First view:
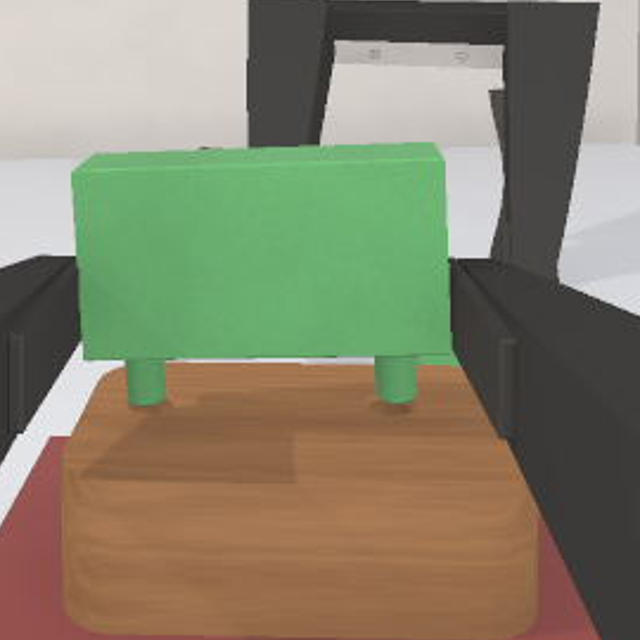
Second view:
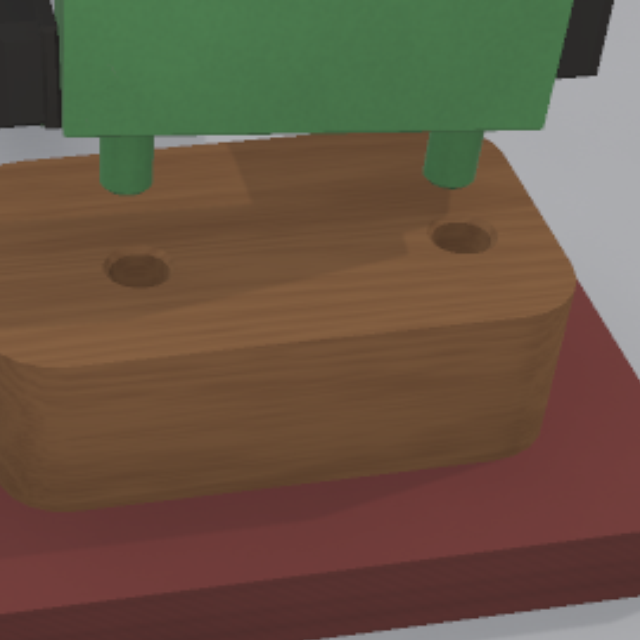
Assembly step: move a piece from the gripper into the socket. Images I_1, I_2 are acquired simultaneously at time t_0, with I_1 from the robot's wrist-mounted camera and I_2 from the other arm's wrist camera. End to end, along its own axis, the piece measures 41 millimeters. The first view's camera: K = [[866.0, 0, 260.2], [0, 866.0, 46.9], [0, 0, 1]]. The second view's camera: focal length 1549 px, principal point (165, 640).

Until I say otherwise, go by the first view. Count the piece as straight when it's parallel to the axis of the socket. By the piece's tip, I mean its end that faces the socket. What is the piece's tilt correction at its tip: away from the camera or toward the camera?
The tip needs 3° toward the camera.
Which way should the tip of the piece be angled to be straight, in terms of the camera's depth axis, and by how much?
Toward the camera, 3°
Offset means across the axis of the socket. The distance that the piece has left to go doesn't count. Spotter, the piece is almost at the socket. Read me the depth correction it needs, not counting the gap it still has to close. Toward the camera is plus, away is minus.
-8.2 mm
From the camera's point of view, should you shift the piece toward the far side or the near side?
The far side
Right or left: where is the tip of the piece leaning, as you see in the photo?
right
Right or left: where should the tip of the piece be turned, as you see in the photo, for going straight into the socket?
left
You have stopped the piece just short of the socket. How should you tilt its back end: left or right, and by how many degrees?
Right, 3°
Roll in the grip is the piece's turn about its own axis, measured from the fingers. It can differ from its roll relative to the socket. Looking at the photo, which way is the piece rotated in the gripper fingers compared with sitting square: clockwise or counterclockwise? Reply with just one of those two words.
clockwise
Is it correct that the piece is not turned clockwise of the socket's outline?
No
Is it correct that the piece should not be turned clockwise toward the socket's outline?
Yes
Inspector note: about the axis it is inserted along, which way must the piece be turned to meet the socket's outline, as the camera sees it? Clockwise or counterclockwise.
counterclockwise
